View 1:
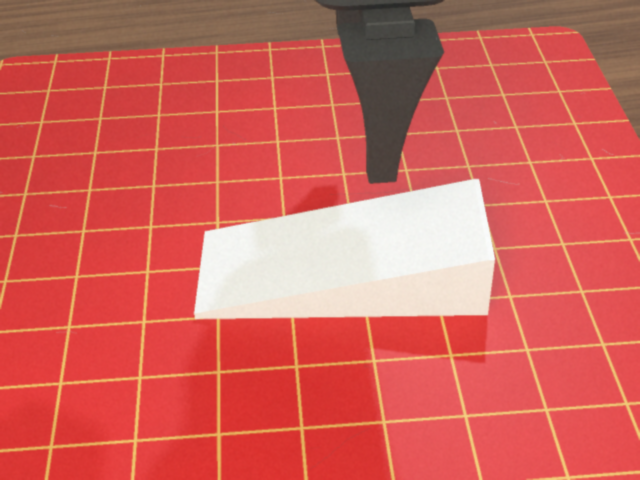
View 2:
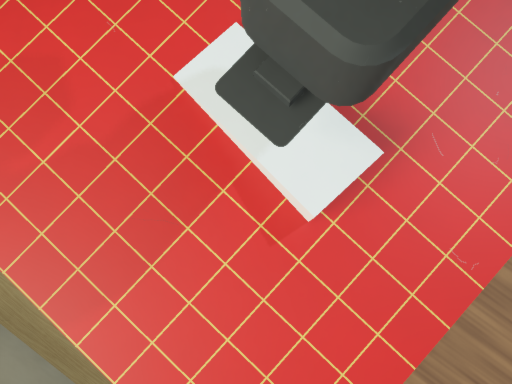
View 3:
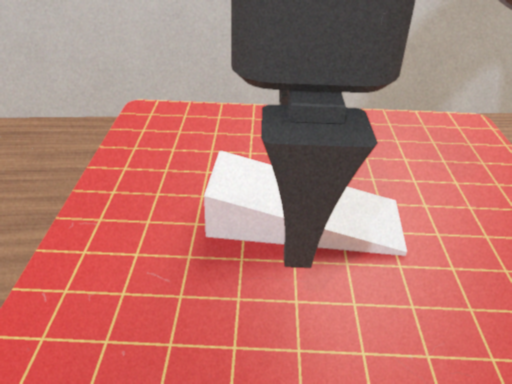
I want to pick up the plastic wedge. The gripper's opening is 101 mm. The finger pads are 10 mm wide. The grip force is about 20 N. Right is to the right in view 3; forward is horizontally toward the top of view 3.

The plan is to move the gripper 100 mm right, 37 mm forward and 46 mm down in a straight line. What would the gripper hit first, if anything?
Nothing
